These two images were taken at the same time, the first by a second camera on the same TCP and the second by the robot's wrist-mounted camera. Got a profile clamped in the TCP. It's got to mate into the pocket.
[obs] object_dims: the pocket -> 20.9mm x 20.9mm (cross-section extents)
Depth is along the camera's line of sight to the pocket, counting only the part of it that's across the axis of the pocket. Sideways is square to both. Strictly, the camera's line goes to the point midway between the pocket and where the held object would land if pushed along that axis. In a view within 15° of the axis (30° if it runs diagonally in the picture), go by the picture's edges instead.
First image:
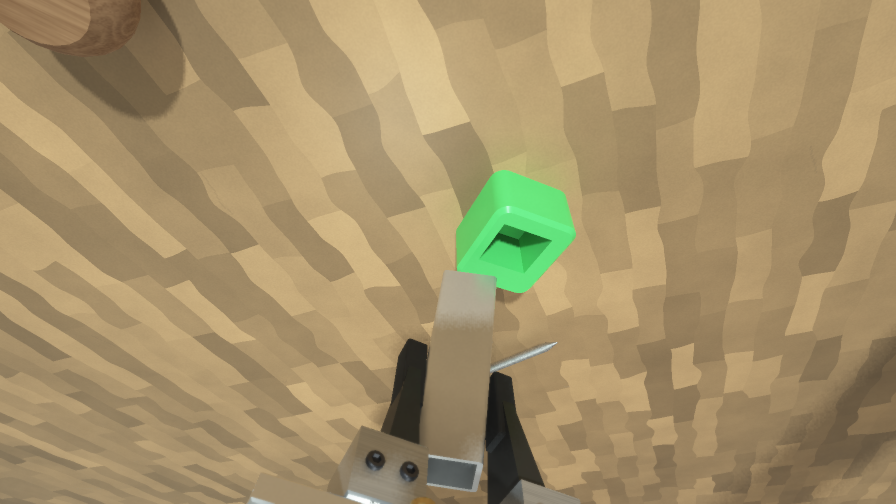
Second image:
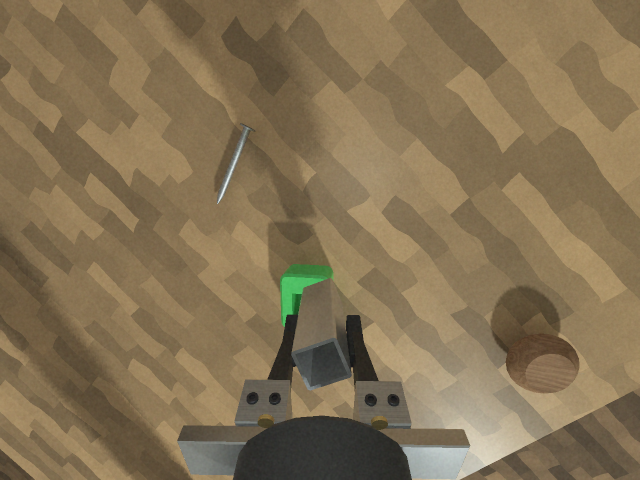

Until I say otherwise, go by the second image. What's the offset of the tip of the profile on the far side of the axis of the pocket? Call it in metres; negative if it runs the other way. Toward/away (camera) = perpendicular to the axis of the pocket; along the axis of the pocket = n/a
-0.0192

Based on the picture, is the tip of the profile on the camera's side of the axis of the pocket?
yes

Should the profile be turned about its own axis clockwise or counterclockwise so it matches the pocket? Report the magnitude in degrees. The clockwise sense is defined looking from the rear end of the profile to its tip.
22° clockwise

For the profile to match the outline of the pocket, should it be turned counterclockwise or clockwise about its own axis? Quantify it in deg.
22° clockwise

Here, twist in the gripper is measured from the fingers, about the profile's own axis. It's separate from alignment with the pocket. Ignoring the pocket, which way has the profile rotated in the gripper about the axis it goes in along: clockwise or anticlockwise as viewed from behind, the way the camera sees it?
anticlockwise

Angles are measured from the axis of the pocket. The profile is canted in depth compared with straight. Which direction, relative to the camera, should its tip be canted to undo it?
Toward the camera

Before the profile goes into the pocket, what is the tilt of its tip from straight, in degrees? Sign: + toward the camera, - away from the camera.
-3°

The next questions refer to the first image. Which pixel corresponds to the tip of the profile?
(468, 291)

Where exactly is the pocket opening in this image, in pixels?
(514, 250)

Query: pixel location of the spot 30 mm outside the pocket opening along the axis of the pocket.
(523, 312)

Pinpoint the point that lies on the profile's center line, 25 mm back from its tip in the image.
(461, 344)

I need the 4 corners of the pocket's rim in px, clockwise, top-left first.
(504, 224), (552, 240), (523, 273), (478, 259)

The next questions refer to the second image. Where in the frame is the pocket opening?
(306, 308)

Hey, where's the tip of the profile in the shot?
(322, 296)

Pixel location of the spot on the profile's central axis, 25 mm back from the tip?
(322, 315)

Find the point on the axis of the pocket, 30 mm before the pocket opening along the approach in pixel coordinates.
(296, 330)

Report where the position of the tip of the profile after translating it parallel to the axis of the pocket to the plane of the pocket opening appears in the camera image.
(325, 288)

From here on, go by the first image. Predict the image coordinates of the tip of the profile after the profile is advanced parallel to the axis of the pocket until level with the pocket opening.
(466, 265)
